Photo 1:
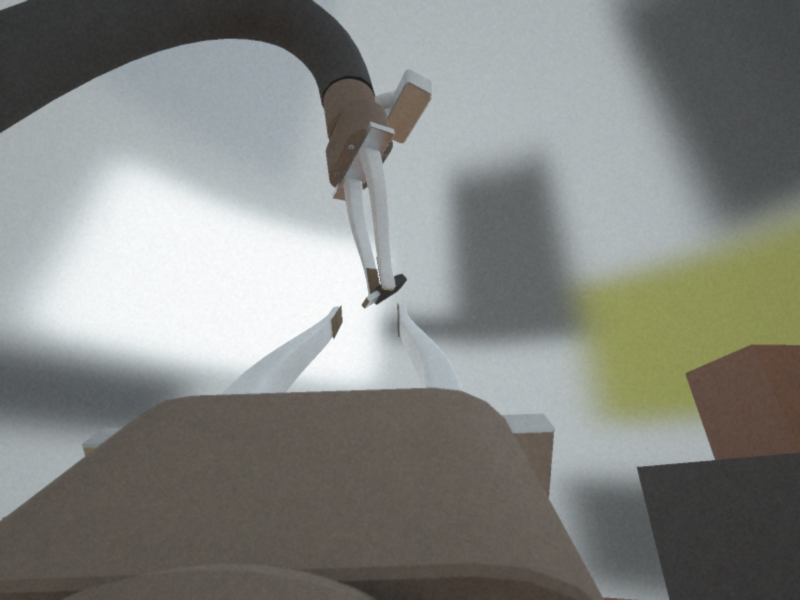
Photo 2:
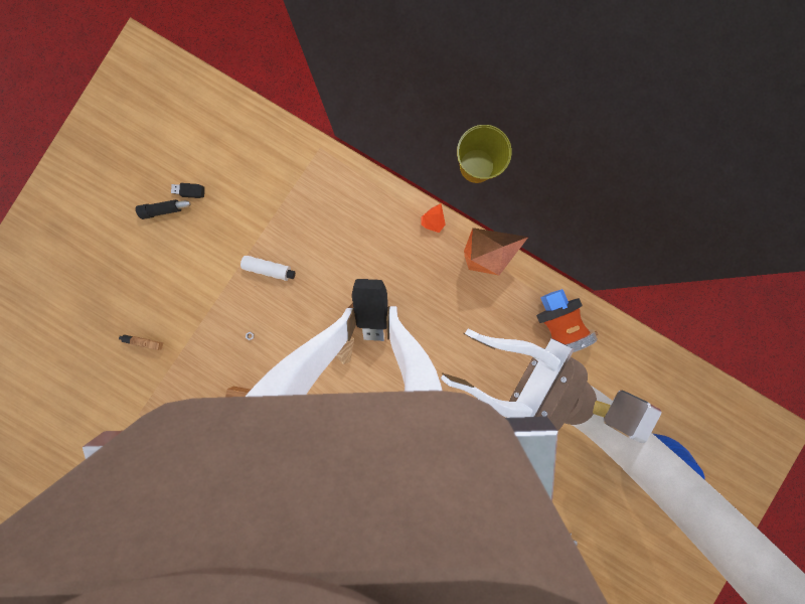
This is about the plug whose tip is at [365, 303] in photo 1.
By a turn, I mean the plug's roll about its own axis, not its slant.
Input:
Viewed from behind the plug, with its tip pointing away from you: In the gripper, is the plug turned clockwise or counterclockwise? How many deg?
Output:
8° clockwise

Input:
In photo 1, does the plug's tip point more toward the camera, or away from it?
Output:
Toward

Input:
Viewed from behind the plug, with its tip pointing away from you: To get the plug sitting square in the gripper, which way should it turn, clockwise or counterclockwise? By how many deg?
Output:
8° counterclockwise
